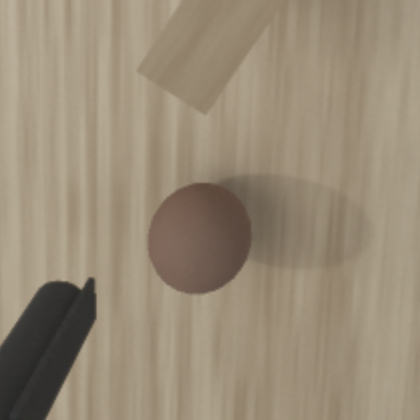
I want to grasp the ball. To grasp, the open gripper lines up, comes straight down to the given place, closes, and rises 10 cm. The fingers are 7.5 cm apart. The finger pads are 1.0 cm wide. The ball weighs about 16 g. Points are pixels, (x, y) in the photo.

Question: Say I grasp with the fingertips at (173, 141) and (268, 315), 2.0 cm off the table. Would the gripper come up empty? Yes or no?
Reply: No
